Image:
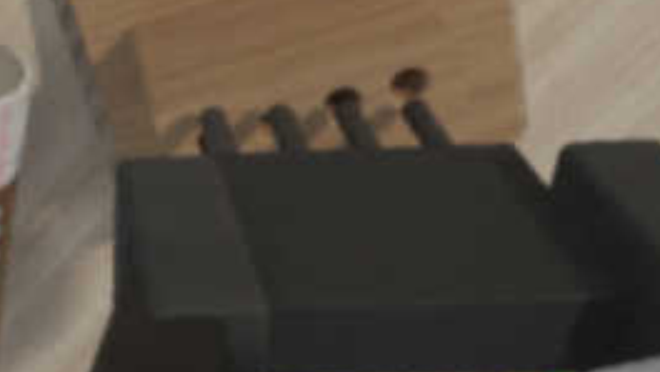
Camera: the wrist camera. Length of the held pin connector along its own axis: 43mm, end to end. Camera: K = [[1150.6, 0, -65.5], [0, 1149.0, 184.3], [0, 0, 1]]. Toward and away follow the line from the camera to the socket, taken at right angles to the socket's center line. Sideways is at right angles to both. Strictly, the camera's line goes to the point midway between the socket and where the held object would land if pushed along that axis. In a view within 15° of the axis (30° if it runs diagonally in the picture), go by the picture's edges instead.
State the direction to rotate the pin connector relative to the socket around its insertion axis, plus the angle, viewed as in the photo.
counterclockwise, 16.8°
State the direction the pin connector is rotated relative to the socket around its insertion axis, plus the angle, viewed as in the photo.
clockwise, 16.8°
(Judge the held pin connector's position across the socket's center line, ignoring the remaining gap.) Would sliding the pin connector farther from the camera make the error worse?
No
